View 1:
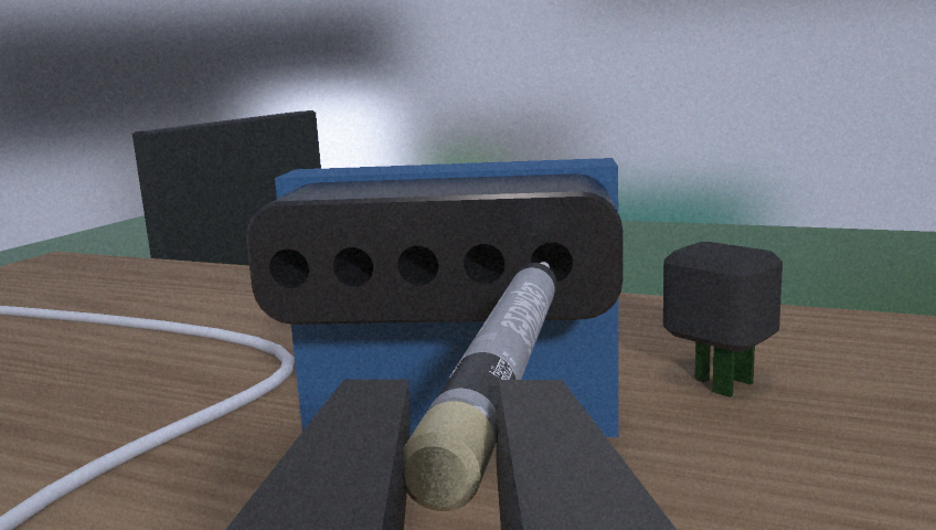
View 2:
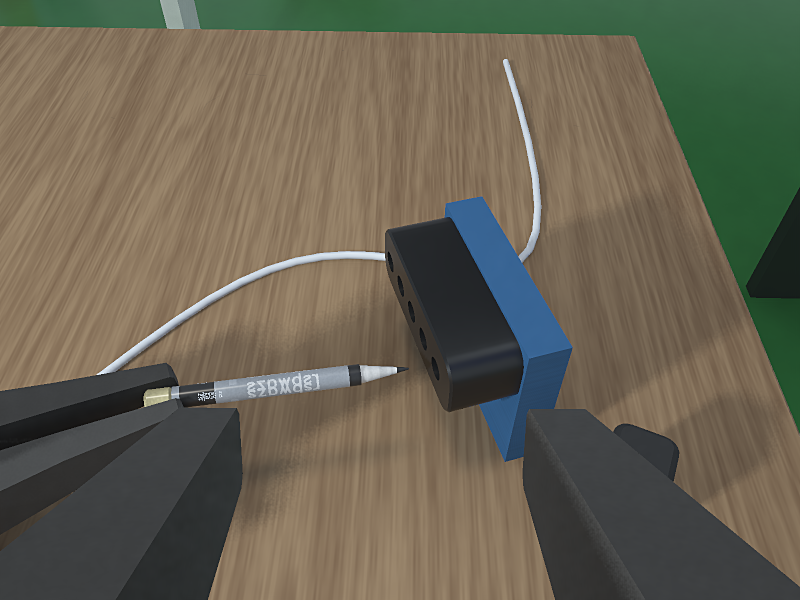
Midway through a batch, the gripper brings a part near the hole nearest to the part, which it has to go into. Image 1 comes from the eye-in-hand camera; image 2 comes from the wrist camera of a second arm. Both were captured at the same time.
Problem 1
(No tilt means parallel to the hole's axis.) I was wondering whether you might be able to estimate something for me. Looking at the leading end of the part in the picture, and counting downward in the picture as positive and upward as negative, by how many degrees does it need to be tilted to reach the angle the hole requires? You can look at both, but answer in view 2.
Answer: -7°
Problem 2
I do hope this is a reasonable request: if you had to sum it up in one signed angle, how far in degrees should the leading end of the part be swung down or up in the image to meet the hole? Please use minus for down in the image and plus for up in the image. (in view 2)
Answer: +7°
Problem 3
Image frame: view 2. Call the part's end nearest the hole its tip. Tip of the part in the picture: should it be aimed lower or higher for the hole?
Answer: higher
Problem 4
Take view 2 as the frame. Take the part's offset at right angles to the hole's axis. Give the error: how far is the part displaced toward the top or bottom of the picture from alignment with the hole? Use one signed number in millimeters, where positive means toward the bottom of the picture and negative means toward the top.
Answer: -2.5 mm
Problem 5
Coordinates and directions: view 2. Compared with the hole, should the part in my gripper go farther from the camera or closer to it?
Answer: It should go farther from the camera.
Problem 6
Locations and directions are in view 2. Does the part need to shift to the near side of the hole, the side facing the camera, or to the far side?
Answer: far
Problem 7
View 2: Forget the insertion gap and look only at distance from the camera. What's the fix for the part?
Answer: Move it away from the camera.
